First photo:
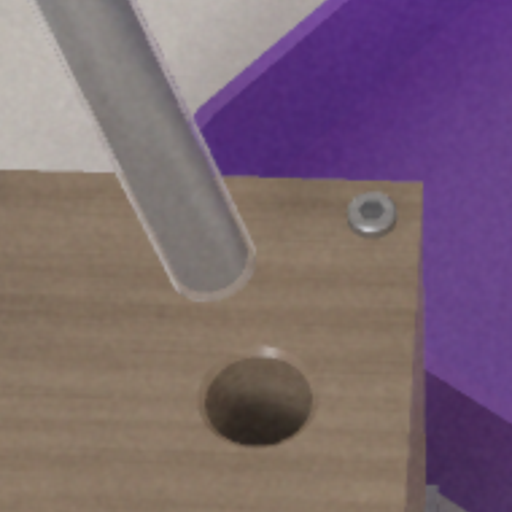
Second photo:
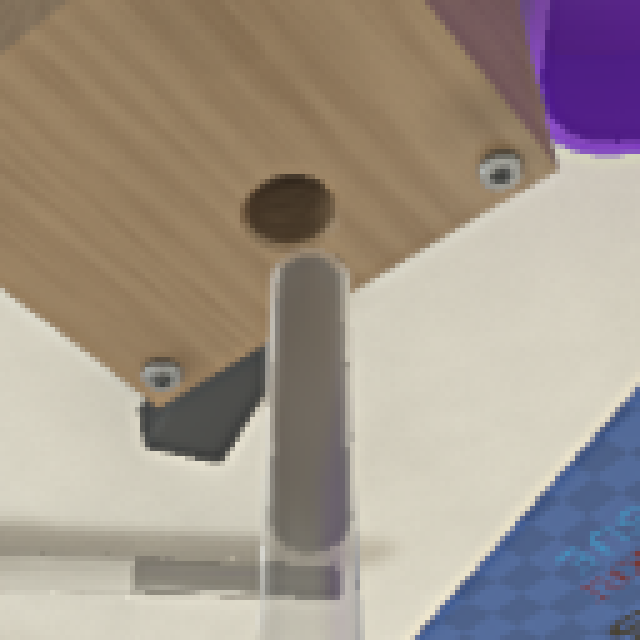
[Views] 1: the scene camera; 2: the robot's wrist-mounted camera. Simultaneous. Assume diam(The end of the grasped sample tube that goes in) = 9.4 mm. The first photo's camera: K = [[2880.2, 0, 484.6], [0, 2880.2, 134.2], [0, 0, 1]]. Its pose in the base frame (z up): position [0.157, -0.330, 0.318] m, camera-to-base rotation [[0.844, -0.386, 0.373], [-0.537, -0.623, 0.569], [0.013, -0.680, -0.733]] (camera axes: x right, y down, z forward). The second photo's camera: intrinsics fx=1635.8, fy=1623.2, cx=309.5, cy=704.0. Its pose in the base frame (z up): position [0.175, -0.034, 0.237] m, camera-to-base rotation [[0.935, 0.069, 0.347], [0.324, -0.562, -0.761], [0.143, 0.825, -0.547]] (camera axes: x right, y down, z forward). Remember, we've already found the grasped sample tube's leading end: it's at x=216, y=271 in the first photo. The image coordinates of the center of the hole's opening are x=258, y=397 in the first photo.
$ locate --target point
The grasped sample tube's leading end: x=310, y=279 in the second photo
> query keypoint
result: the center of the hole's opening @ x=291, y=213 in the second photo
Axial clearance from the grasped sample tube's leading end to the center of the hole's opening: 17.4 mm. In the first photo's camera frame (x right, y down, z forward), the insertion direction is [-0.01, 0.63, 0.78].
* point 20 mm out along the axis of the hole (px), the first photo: x=248, y=288
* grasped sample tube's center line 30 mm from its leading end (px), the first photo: x=116, y=69
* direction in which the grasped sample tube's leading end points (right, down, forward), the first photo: [0.26, 0.69, 0.68]
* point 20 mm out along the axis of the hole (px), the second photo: x=304, y=328
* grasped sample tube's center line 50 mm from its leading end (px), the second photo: x=310, y=528
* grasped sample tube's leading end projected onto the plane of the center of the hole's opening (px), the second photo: x=298, y=180
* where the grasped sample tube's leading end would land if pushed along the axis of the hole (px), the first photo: x=226, y=365
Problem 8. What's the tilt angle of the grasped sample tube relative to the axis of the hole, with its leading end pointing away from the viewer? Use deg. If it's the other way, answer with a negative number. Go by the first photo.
-9
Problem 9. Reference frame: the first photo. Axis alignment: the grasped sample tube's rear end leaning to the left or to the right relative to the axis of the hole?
left
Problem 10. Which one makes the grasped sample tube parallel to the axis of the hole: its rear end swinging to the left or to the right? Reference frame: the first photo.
right
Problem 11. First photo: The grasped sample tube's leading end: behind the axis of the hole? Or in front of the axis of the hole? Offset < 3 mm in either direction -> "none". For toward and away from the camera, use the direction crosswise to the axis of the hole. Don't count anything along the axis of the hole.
behind
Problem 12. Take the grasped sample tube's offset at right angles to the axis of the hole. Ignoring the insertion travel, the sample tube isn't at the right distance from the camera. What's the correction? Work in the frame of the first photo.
Bring it closer to the camera.
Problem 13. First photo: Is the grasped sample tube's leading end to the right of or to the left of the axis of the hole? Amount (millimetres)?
left, 3 mm
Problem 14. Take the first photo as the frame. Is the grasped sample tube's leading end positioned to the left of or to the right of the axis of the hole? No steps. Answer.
left
